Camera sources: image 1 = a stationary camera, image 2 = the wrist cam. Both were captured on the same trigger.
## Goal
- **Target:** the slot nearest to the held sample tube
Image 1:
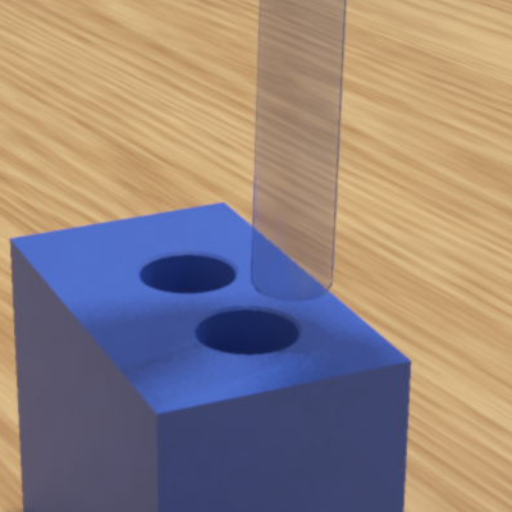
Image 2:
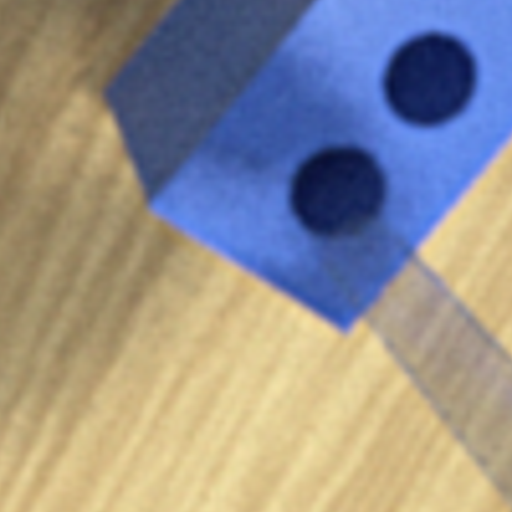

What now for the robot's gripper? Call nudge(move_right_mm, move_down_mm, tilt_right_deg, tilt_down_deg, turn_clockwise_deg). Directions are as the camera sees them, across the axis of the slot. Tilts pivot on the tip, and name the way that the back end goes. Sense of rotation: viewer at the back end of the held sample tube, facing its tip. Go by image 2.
nudge(-0.8, -5.9, -3, 0, 0)
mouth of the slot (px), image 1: (247, 329)
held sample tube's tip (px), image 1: (291, 287)
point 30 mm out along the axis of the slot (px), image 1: (248, 121)
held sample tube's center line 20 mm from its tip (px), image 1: (297, 143)
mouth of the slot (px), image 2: (338, 192)
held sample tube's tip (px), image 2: (360, 249)
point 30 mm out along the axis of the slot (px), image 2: (400, 281)
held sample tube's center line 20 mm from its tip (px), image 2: (411, 310)
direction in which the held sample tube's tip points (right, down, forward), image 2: [-0.44, -0.39, 0.81]
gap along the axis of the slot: 7.0 mm
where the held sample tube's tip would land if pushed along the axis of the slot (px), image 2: (346, 230)
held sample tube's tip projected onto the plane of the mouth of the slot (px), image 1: (290, 334)
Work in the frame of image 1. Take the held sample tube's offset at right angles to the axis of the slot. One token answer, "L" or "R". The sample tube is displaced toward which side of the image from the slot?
R
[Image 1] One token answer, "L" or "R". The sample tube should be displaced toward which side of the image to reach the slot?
L
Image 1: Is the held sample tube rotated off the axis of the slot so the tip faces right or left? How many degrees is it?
1 degree left
